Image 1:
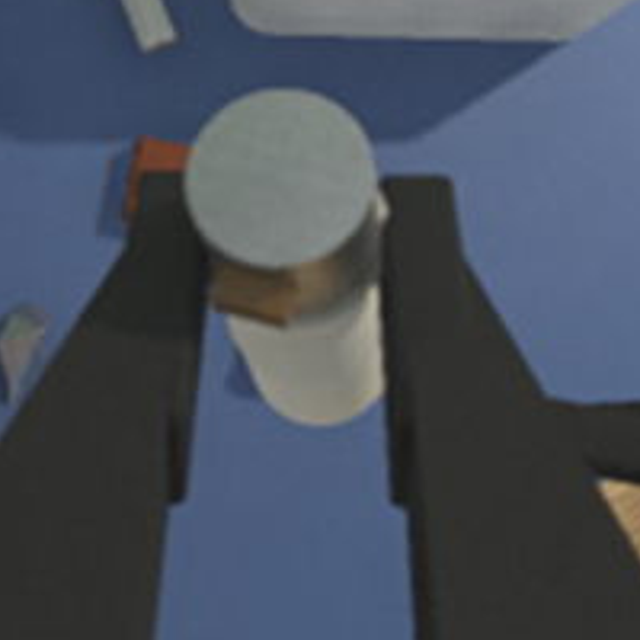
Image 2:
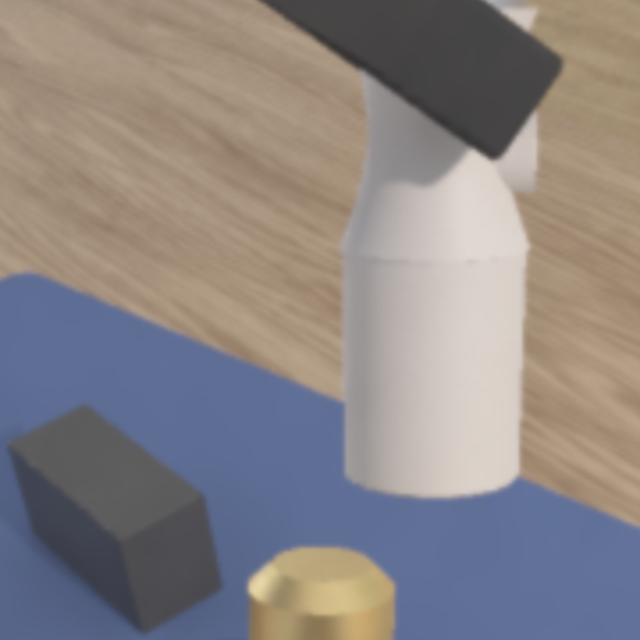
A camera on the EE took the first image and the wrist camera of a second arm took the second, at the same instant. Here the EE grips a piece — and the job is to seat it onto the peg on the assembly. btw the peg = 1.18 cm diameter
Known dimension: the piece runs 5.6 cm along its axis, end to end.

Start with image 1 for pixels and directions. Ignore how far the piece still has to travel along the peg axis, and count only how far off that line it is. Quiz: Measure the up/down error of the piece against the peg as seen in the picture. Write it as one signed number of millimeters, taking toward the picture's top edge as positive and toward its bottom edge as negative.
+13.9 mm

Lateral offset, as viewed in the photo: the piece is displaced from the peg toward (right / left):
Left
